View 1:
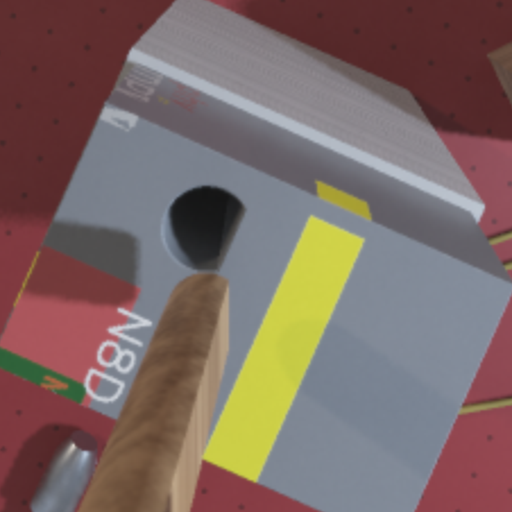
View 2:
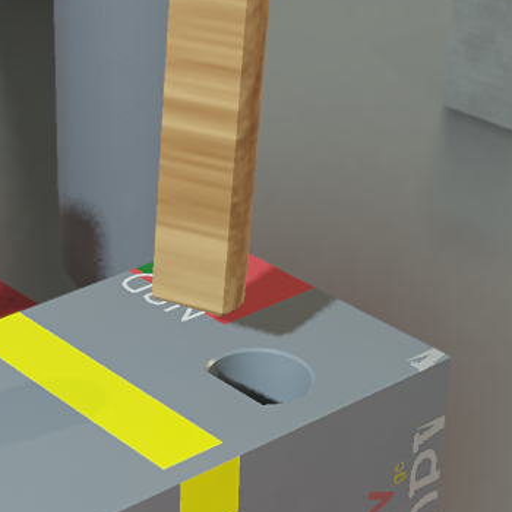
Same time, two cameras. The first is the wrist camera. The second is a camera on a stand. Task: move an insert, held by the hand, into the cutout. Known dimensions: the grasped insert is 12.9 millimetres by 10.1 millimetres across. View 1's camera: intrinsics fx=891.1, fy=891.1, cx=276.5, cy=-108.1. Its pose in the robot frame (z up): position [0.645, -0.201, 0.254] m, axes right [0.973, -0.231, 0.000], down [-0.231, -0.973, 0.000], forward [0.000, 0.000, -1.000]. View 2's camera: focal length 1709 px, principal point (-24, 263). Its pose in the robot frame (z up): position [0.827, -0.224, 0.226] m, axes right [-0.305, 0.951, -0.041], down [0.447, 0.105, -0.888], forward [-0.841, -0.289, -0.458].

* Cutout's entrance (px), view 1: (206, 229)
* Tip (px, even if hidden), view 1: (206, 310)
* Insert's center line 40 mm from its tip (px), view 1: (158, 464)
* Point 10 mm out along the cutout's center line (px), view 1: (201, 253)
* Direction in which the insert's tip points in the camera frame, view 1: [0.06, 0.02, 1.00]
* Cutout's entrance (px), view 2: (258, 375)
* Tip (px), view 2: (197, 300)
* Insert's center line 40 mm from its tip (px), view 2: (217, 24)
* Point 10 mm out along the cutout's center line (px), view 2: (261, 313)
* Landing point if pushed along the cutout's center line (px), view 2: (196, 363)
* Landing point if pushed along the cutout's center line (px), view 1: (211, 282)

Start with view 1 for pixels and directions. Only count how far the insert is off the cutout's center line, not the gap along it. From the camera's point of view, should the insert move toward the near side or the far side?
Toward the near side.

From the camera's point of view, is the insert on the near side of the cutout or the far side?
The far side.

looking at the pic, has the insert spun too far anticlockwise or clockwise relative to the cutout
anticlockwise

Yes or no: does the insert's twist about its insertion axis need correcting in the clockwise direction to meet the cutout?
Yes

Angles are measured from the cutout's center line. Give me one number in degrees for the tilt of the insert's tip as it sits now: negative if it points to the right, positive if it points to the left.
-4°

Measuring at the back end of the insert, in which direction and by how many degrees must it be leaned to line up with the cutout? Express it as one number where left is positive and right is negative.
-4°

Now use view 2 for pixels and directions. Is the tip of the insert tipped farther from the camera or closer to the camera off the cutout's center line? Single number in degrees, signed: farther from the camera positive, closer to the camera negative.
-3

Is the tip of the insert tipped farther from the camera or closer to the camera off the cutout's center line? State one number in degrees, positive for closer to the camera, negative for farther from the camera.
3
